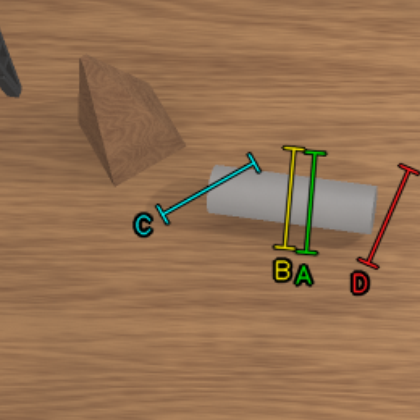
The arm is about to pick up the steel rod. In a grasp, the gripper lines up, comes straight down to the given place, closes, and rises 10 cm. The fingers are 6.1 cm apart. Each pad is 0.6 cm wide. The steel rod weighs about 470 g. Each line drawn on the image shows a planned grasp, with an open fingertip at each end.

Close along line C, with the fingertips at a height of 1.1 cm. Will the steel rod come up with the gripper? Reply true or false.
false
